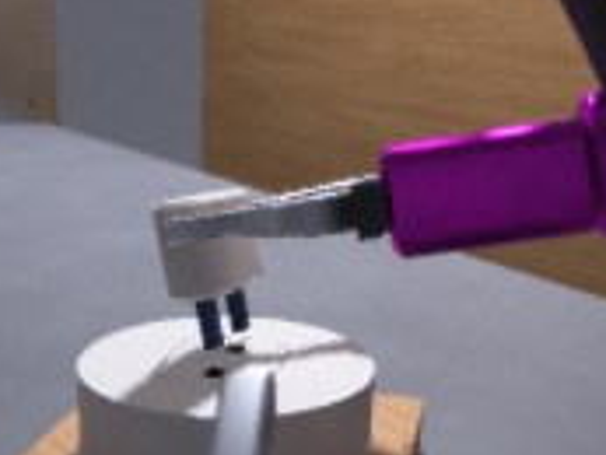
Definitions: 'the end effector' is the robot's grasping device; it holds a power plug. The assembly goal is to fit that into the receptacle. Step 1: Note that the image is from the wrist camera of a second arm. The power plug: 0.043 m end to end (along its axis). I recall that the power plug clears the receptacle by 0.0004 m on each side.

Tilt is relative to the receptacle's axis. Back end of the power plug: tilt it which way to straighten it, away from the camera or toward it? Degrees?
Toward the camera, 9°

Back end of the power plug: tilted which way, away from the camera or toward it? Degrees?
Away from the camera, 9°

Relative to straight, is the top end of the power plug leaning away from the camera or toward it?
It leans 9 degrees away from the camera.

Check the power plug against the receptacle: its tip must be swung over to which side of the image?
Left

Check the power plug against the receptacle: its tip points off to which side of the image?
Right
